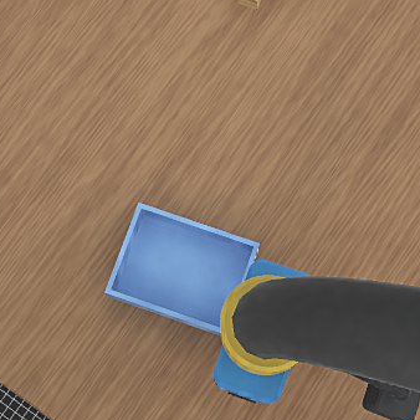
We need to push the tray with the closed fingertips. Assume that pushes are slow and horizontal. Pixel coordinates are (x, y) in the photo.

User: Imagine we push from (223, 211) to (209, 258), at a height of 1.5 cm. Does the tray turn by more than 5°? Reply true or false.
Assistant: true

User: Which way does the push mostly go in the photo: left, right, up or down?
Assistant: down
